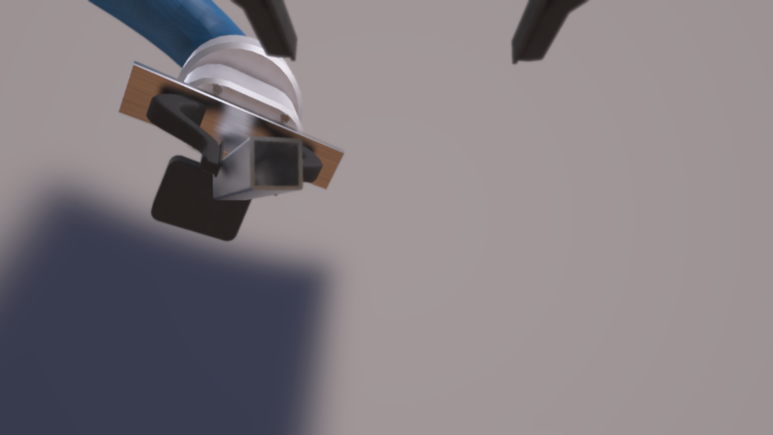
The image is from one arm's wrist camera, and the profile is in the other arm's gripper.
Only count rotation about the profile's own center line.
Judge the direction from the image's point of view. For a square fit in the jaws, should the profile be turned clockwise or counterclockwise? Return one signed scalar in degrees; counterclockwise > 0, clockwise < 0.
-19
